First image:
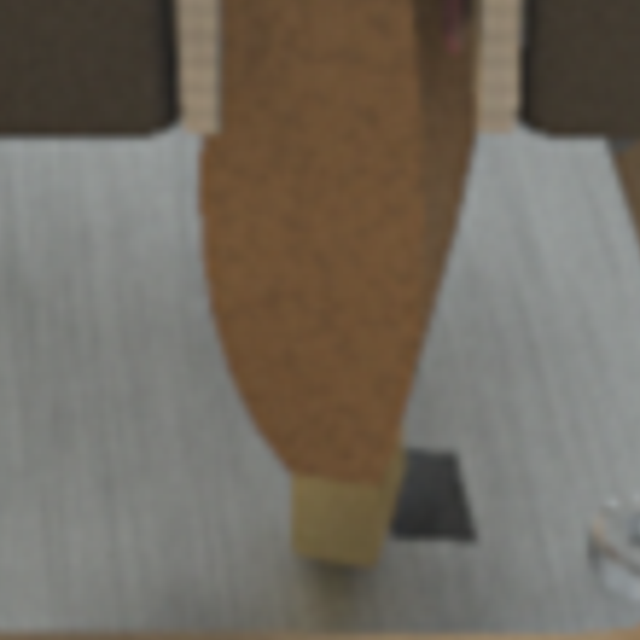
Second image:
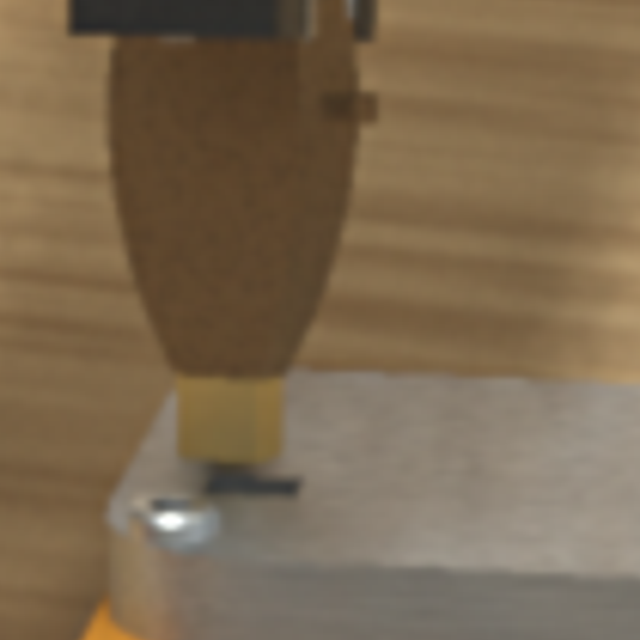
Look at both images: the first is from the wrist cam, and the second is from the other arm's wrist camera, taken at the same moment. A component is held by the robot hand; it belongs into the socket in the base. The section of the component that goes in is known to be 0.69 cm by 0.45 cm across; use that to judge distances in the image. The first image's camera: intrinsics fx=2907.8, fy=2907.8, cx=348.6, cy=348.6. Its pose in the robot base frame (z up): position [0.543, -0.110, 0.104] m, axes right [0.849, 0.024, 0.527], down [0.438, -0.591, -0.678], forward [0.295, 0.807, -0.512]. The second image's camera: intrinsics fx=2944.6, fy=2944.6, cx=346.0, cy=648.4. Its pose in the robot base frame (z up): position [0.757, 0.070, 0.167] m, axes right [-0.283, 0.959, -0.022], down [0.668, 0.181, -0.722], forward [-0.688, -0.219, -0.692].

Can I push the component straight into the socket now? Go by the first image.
No. Tilt the component's rear end 9° right and 3° away from the camera, pivoting on its tip. Turn it 20° counterclockwise, as seen from its rear end. Shift the component 4 mm right and 4 mm away from the camera. Then push it straight in.
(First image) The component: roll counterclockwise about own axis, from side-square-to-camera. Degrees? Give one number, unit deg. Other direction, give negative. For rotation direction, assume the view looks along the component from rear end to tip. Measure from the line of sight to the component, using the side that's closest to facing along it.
-12
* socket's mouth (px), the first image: [424, 494]
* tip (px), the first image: [348, 517]
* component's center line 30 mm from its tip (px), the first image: [348, 63]
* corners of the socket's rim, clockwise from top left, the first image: [372, 448], [456, 449], [478, 542], [392, 541]
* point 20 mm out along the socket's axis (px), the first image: [494, 206]
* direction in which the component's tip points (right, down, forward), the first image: [0.00, 0.73, 0.68]
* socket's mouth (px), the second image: [253, 486]
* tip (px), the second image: [229, 458]
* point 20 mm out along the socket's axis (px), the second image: [255, 228]
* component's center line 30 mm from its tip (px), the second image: [234, 66]
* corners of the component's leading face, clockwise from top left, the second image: [176, 458], [203, 451], [282, 458], [256, 465]
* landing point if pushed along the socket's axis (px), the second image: [229, 466]
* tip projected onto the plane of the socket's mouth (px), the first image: [346, 526]
